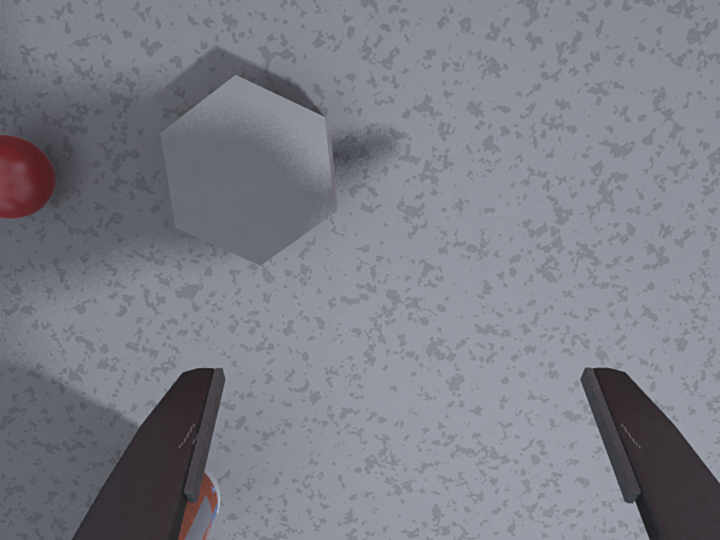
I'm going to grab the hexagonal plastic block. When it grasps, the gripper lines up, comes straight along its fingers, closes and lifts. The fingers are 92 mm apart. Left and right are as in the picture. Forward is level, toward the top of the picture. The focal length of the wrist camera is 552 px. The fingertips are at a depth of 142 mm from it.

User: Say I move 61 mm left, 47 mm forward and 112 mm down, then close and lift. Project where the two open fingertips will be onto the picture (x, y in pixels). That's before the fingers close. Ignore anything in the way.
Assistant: (143, 175) and (351, 175)

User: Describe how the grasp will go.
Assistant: It's held firmly, and lifts cleanly.

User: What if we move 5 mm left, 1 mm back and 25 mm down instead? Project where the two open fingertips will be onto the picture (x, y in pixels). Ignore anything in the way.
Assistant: (228, 343) and (533, 343)

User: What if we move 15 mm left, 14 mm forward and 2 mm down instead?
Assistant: (164, 316) and (523, 316)

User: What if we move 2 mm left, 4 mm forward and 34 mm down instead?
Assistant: (244, 321) and (534, 320)
